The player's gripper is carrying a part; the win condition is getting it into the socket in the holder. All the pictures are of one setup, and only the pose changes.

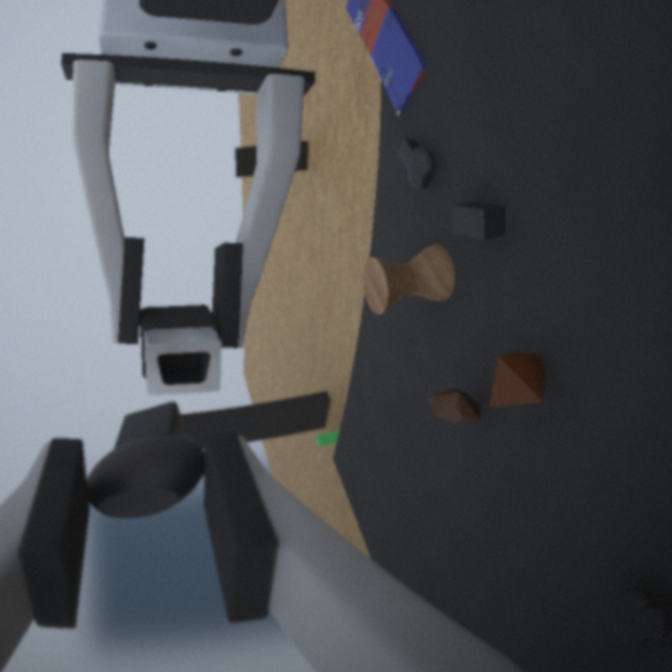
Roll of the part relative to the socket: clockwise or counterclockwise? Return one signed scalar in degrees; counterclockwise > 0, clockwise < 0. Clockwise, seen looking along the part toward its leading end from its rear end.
+23.5
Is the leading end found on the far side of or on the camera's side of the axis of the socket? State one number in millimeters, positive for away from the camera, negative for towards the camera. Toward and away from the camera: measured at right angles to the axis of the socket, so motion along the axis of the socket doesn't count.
+1.0
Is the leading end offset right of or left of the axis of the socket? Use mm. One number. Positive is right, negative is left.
-10.5
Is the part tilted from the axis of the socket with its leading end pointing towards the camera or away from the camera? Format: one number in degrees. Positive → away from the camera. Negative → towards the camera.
-4.4

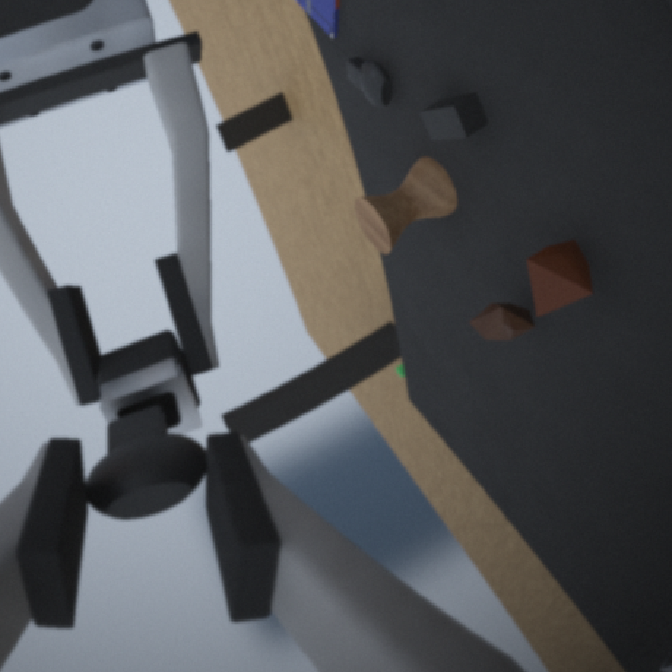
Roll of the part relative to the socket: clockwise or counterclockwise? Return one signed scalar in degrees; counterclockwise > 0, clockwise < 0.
-0.8
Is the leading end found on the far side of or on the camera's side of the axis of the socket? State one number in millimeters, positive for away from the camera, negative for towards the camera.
+1.2
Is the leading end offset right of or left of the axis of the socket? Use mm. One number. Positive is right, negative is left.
-3.5
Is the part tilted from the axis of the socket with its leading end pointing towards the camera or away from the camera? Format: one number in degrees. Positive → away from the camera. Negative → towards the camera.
-1.6

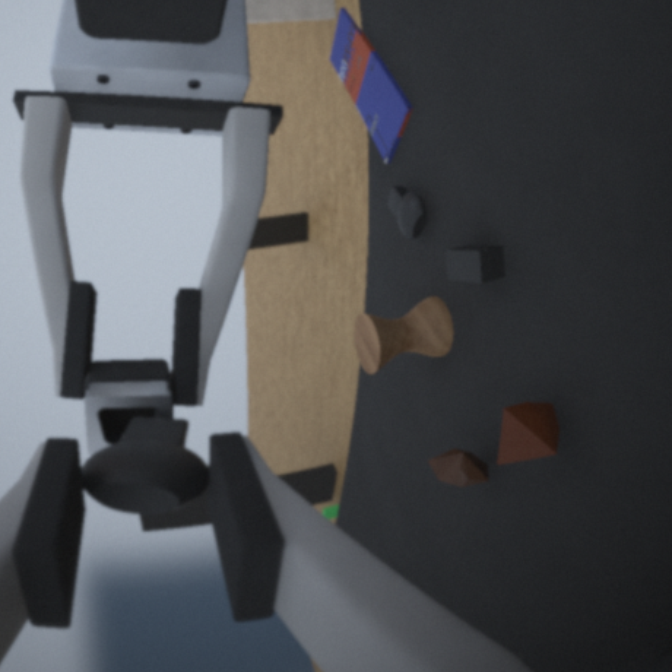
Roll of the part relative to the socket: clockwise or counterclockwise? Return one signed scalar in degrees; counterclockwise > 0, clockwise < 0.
+0.8
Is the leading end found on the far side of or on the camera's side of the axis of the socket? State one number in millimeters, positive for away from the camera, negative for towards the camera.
+0.7
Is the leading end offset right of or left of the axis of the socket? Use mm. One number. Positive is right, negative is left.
+9.0
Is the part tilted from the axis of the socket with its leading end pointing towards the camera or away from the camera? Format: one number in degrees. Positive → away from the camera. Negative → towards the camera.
-4.1

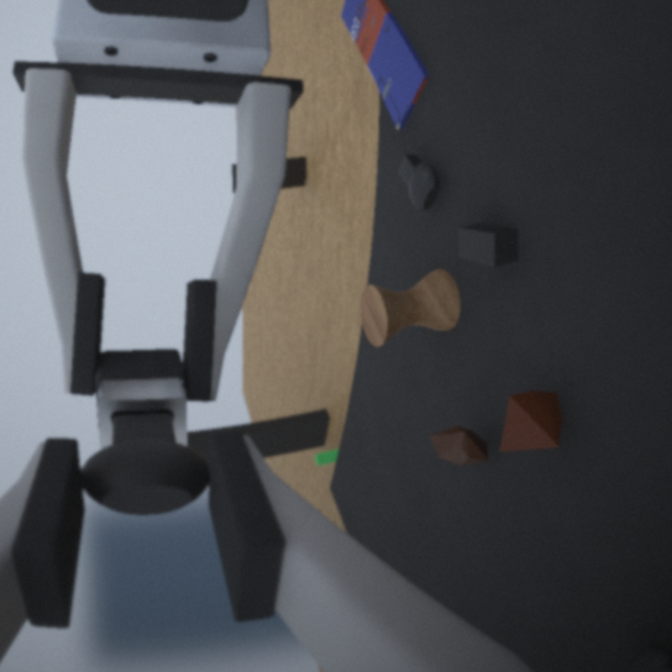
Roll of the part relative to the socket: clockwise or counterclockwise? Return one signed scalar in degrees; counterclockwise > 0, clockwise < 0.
0.0
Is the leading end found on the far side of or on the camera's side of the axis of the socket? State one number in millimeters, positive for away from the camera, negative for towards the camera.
0.0
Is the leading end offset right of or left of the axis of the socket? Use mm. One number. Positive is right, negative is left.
0.0
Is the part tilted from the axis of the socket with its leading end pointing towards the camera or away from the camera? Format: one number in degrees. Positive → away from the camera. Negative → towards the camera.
0.0

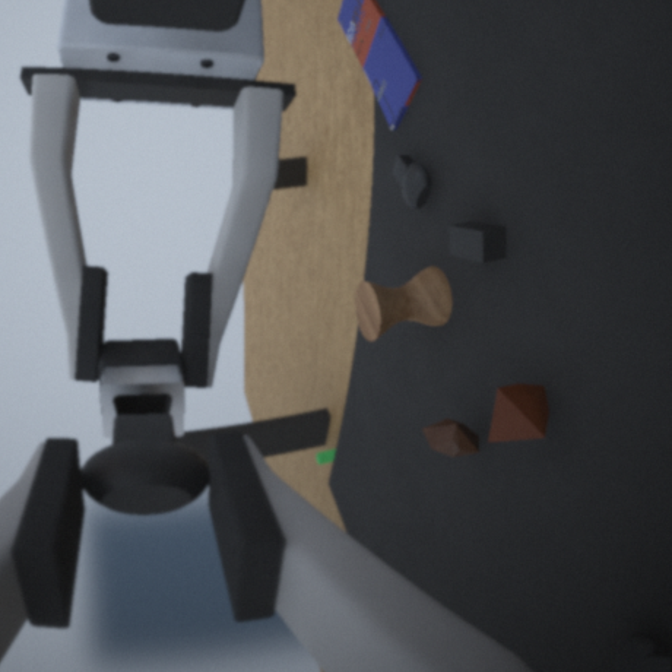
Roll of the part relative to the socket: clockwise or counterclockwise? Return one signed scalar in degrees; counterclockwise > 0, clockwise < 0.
0.0
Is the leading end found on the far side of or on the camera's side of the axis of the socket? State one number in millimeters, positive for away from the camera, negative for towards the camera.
0.0
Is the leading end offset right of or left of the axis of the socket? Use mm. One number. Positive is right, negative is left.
0.0
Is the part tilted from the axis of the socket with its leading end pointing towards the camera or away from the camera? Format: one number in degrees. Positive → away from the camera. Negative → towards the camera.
0.0

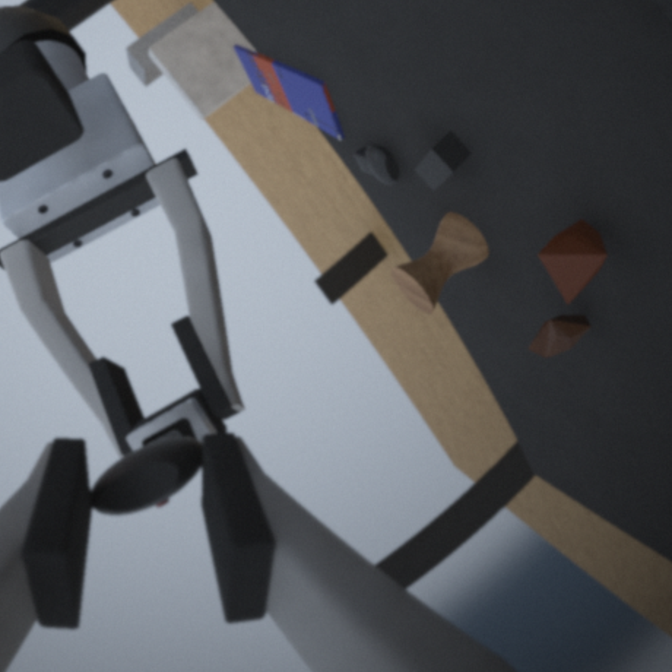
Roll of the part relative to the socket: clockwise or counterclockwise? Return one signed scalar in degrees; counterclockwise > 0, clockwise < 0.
0.0
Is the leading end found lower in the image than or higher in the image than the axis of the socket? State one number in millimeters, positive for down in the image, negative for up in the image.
-0.3
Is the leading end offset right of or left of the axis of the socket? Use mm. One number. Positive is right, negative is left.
0.0
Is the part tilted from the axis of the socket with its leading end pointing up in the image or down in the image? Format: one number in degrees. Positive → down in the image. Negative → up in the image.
+0.1

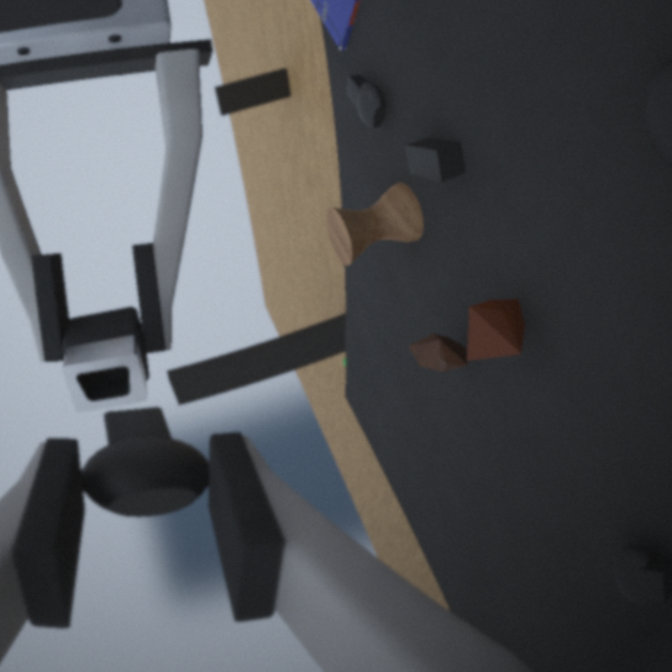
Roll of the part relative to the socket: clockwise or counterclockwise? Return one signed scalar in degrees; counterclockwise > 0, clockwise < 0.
-10.5
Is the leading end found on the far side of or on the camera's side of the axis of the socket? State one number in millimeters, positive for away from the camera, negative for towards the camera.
-3.6
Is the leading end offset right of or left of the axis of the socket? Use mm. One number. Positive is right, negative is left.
+8.3
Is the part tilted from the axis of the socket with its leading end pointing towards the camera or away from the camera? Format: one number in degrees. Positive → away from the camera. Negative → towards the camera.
+1.7

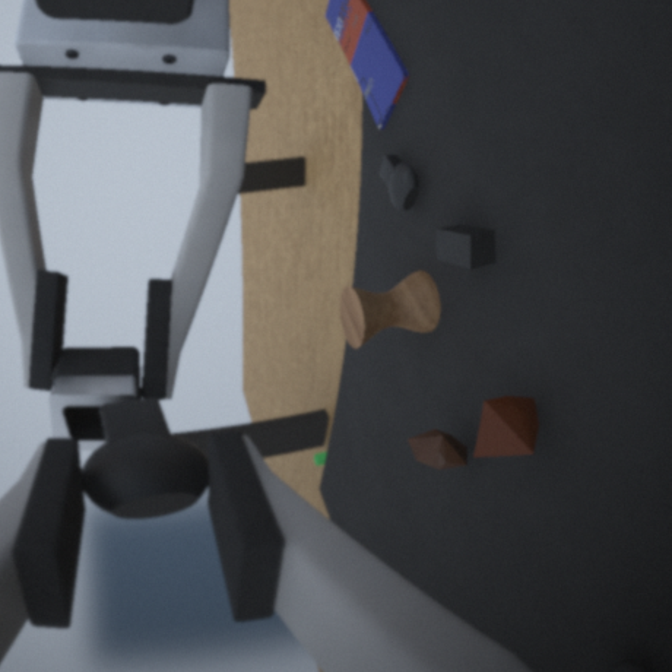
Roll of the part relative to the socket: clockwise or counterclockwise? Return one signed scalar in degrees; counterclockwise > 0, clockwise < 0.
0.0
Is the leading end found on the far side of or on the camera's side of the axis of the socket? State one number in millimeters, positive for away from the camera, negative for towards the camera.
-7.1
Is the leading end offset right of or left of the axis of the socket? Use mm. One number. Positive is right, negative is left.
+9.7
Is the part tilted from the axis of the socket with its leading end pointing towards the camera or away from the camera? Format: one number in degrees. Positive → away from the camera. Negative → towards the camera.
-13.3
